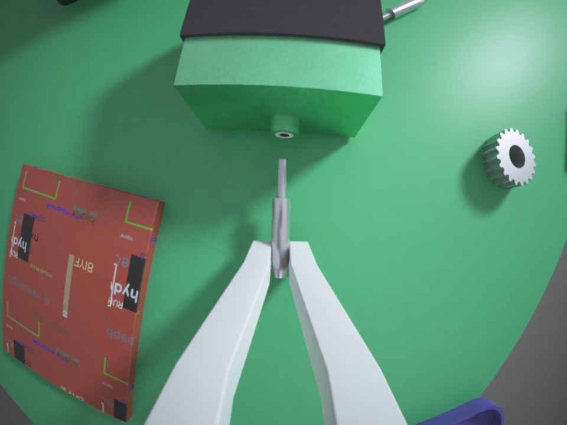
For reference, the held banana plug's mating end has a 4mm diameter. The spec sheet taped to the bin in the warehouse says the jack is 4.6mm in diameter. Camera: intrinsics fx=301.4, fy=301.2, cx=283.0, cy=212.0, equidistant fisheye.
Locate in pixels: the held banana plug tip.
(282, 158)
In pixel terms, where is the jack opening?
(284, 135)
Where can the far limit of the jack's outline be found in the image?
(284, 136)
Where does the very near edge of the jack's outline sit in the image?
(284, 133)
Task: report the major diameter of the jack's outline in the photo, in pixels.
10 px
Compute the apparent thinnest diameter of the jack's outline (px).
3 px
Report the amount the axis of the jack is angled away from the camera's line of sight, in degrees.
71°
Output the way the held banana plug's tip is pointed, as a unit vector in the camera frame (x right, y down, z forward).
[0.02, -1.00, 0.03]
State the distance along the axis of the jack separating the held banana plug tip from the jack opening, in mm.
10 mm
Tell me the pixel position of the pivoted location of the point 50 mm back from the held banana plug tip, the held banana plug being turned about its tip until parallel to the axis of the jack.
(274, 272)
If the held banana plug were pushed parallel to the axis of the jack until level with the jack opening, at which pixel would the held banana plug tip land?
(283, 137)
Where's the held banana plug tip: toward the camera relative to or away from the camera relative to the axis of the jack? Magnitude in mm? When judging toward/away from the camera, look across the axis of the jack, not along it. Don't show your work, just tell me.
away, 4 mm
